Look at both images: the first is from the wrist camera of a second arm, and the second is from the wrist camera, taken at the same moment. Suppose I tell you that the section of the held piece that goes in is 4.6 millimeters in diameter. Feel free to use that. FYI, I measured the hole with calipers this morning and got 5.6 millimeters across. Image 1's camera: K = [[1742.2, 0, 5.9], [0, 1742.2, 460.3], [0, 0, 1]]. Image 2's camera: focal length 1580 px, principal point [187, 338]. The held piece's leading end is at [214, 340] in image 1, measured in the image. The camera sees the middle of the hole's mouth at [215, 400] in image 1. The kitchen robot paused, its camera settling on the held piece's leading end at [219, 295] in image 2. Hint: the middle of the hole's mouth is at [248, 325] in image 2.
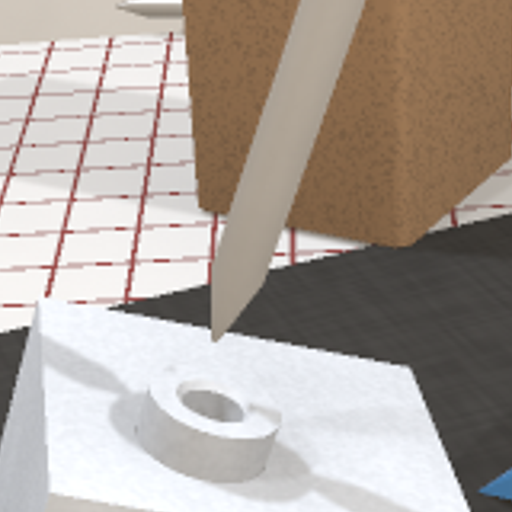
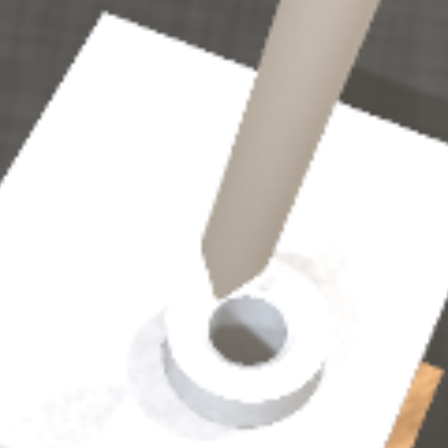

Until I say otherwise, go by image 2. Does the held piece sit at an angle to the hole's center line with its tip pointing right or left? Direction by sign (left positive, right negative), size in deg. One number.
+6

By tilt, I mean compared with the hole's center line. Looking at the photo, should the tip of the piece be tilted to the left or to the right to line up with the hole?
To the right.

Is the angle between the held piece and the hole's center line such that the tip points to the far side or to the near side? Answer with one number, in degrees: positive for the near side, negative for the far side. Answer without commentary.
-2

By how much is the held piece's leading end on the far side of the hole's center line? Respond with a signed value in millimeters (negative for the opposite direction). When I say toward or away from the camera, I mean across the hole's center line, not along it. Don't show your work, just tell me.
-0.6
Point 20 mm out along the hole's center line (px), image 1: [284, 189]
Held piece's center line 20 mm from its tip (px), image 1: [286, 134]
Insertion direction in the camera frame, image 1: [-0.22, 0.82, 0.52]
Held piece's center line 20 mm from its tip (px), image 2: [276, 141]
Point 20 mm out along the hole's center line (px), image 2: [277, 168]
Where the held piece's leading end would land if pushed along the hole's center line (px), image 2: [214, 327]
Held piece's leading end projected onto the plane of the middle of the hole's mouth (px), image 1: [199, 385]

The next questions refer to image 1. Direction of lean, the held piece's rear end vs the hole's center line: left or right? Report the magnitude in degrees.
Right, 1 degree

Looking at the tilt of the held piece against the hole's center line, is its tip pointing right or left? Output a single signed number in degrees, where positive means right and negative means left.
-1
